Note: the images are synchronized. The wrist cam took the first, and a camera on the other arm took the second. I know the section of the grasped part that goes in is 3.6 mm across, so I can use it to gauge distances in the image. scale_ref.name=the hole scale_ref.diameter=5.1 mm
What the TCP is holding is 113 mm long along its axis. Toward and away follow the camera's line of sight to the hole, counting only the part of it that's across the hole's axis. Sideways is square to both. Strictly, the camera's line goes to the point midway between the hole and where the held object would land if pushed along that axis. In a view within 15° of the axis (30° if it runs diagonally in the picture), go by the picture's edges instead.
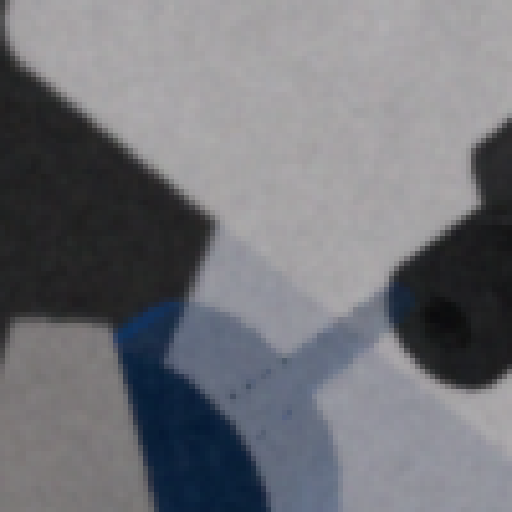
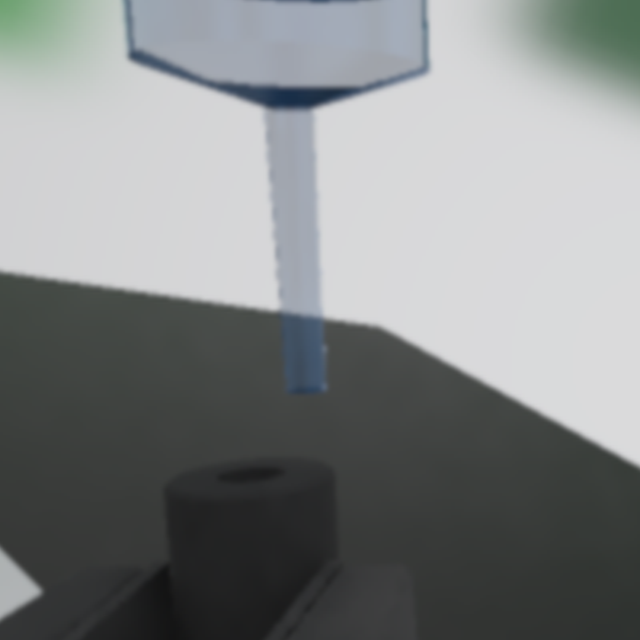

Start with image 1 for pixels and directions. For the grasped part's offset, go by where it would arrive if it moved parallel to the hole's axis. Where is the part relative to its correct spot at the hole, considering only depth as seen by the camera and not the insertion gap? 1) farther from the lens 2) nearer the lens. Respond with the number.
2
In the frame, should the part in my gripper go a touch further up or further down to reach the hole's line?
down
